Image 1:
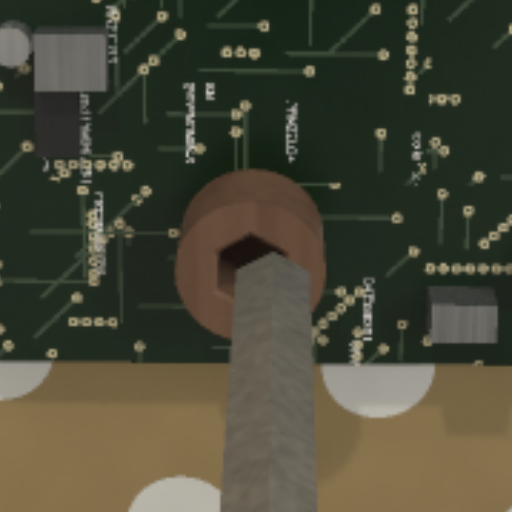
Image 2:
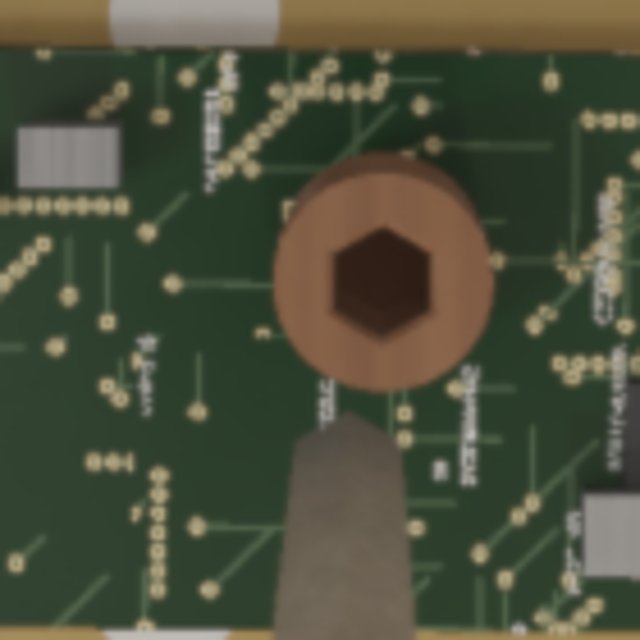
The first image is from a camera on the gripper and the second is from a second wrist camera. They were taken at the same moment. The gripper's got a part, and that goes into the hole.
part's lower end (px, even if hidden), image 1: (272, 287)
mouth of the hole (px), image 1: (250, 272)
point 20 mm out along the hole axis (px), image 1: (245, 364)
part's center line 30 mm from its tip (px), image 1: (269, 482)
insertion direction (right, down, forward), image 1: [-0.01, -0.29, 0.96]
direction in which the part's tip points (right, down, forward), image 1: [-0.01, -0.32, 0.95]
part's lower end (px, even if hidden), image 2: (347, 469)
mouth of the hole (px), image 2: (383, 282)
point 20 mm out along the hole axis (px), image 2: (386, 350)
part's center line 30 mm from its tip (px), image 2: (344, 628)
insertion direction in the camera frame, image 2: [-0.01, -0.05, 1.00]
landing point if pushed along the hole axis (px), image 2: (349, 387)
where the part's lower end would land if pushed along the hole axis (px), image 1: (273, 204)
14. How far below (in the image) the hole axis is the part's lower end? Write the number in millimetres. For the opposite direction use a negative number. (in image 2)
+7.2
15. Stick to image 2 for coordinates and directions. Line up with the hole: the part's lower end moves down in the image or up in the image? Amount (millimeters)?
up, 7.2 mm
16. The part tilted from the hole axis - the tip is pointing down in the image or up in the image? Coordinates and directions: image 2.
down
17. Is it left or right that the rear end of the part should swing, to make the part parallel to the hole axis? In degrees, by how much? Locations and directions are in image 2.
0 deg
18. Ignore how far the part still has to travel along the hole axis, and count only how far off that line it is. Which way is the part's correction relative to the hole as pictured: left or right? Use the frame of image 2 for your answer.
Right
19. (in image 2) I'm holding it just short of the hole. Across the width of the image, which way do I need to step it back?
To the right.
